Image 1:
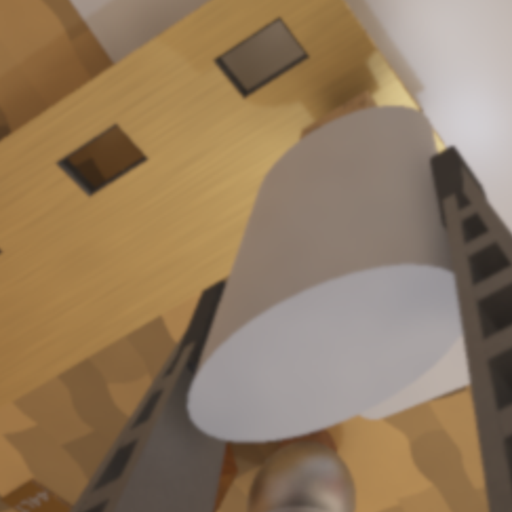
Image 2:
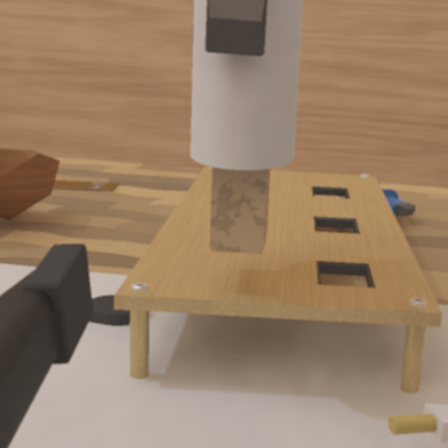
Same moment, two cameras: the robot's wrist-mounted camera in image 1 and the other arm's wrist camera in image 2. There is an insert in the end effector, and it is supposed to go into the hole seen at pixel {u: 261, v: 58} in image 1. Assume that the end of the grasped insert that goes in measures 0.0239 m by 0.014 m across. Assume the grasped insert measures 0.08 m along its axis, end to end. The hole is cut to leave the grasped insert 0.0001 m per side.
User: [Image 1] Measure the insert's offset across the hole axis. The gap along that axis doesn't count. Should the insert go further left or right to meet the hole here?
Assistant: left
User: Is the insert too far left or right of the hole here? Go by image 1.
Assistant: right
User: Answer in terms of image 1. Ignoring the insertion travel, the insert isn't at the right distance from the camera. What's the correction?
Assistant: Bring it closer to the camera.
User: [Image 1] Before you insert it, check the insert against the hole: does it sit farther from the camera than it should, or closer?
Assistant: Farther
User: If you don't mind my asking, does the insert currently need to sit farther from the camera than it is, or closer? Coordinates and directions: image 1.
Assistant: closer
